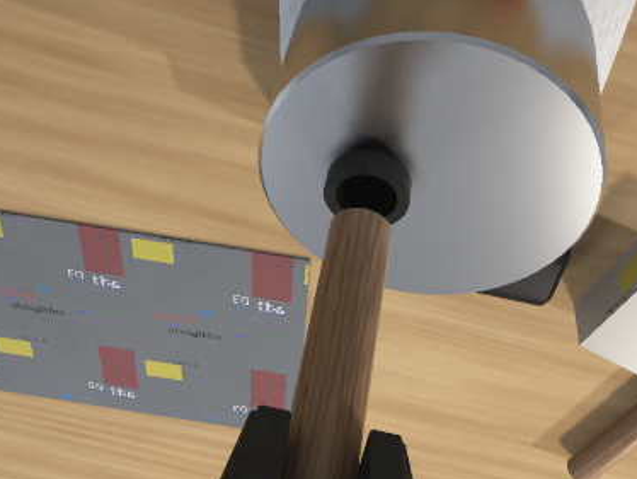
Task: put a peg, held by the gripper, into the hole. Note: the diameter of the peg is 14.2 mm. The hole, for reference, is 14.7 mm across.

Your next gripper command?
It's lined up and straight, so guide it straight in.
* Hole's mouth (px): (366, 198)
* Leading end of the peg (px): (360, 230)
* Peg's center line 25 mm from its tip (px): (345, 317)
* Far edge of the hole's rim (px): (362, 219)
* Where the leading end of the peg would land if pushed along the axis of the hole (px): (366, 197)
